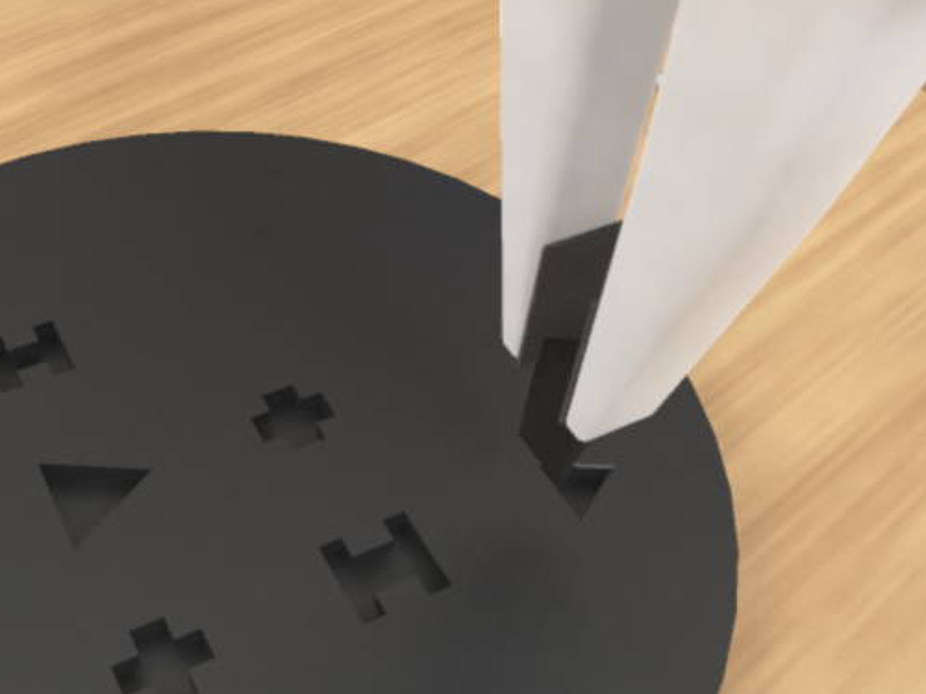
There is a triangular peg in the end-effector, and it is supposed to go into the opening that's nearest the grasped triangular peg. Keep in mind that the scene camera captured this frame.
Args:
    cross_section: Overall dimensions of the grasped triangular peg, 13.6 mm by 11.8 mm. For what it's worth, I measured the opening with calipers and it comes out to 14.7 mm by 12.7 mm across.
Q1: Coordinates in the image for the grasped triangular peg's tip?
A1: [555, 453]
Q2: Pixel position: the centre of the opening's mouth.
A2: [577, 482]
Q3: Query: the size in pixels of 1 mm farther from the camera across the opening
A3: 3.9
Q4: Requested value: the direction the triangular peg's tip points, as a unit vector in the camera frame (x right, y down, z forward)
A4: [-0.07, 0.70, 0.71]
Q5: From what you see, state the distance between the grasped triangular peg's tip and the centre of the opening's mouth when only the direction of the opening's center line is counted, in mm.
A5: 20.9
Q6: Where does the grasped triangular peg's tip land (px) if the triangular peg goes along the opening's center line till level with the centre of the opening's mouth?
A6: [541, 519]
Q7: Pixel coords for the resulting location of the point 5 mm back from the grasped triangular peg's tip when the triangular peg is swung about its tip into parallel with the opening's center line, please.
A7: [559, 436]
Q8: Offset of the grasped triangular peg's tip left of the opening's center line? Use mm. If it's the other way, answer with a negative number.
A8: 5.2
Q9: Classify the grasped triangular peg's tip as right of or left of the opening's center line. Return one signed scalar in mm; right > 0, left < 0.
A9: -5.2
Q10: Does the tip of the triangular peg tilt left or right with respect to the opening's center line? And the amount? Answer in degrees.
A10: 2.0° left
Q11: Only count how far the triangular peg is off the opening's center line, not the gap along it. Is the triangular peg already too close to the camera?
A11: Yes
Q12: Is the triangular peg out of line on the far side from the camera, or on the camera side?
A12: On the camera side, 11.2 mm.
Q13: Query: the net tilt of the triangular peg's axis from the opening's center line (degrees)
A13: 2.1
